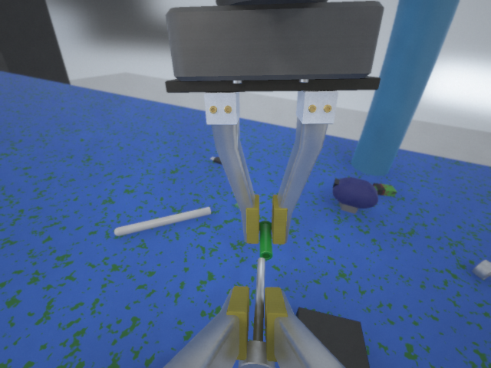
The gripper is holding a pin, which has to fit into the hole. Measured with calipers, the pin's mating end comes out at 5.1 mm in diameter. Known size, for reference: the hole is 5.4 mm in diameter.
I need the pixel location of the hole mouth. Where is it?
(266, 256)

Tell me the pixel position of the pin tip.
(261, 260)

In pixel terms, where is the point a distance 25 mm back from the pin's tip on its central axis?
(259, 294)

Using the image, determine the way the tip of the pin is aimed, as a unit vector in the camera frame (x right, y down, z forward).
[0.09, -0.52, 0.85]

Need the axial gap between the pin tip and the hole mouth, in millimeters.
5.8 mm

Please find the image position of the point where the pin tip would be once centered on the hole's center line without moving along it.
(266, 263)

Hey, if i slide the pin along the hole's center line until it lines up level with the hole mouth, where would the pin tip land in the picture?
(261, 253)

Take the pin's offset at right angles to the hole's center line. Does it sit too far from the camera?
No.

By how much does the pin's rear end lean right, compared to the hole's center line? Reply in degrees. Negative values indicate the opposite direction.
-3

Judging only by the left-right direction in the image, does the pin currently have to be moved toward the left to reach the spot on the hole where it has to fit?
No

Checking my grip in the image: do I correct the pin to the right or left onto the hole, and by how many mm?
Right, 3.3 mm
